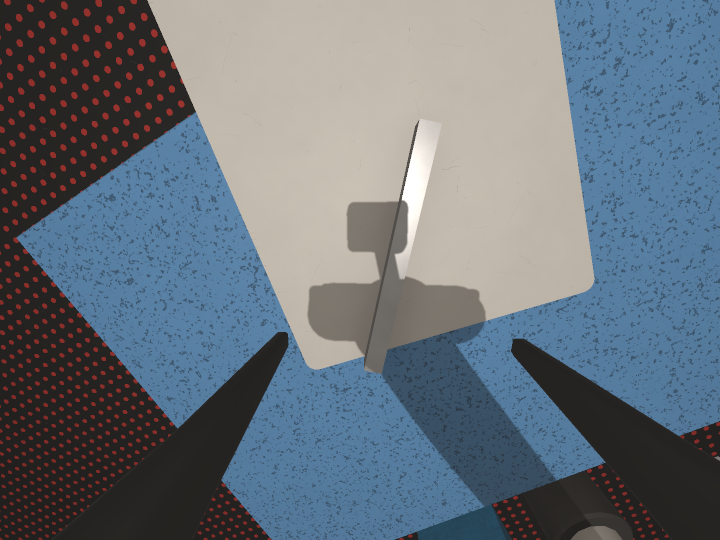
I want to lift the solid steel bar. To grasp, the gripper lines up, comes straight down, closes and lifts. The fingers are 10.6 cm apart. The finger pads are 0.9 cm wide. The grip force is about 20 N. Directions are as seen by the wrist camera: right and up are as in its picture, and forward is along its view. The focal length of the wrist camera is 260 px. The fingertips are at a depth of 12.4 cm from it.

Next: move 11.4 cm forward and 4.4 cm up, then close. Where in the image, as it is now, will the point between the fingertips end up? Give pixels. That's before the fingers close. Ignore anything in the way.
(380, 259)

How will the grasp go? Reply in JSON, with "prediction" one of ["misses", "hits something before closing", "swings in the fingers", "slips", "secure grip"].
{"prediction": "secure grip"}
